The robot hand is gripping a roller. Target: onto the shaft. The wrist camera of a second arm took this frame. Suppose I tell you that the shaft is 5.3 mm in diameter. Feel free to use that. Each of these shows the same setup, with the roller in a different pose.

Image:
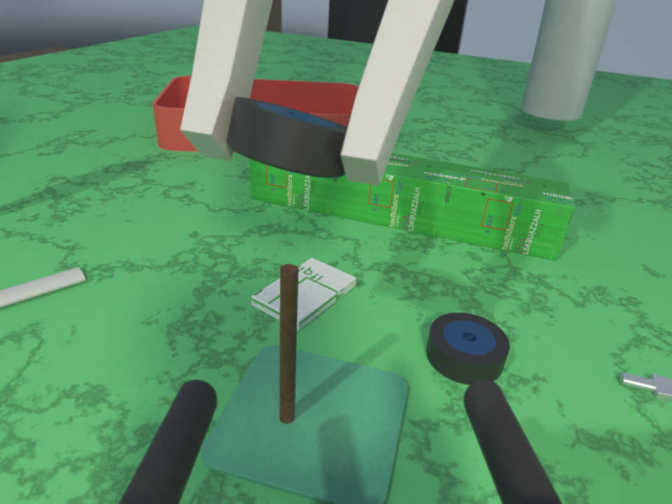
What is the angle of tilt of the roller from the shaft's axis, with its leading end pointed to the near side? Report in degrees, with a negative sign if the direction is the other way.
+11

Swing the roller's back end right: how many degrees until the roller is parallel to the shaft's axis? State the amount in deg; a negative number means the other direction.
-13

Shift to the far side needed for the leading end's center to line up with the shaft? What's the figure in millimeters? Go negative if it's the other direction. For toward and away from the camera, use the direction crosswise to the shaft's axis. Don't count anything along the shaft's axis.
-7.0
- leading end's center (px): x=286, y=159
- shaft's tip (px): x=289, y=269

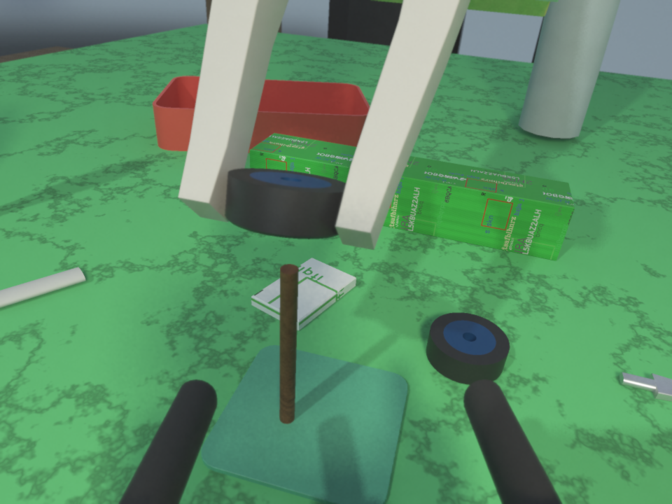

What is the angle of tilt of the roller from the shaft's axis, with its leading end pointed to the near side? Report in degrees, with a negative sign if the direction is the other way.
+14

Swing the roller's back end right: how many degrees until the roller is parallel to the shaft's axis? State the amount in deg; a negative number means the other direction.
-5

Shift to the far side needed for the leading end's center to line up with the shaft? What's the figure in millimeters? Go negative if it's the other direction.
+0.5
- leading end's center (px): x=286, y=222
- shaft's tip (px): x=289, y=269

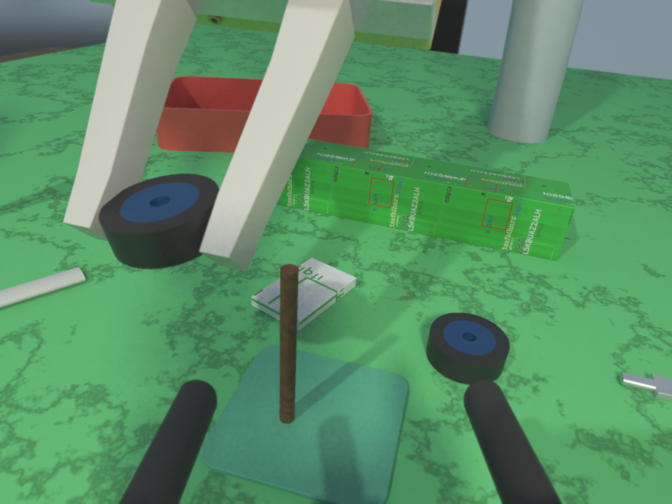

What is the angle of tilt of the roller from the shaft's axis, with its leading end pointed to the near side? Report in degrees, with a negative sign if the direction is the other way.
-3

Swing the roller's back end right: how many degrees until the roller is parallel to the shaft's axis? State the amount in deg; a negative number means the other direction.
+10

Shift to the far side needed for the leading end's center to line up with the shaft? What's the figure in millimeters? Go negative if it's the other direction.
-13.3
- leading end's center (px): x=172, y=236
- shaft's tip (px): x=289, y=269

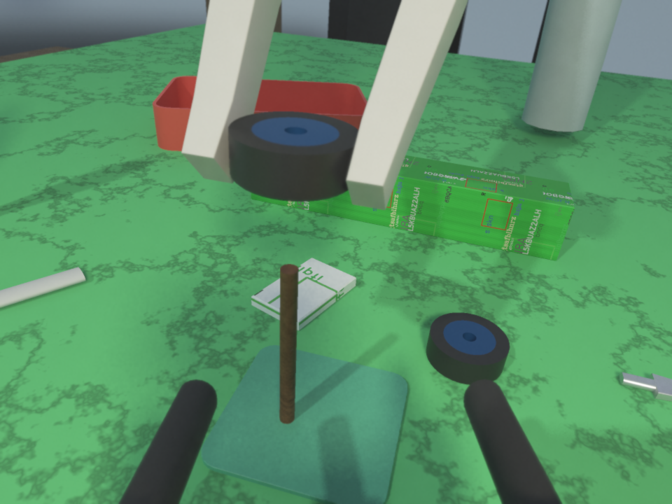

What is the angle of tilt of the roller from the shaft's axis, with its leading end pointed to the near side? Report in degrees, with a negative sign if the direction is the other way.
0

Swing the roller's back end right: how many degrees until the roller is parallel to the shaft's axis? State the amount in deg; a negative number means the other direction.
-1

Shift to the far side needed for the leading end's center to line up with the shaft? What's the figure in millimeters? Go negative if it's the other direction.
-0.7
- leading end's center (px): x=294, y=175
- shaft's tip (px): x=289, y=269
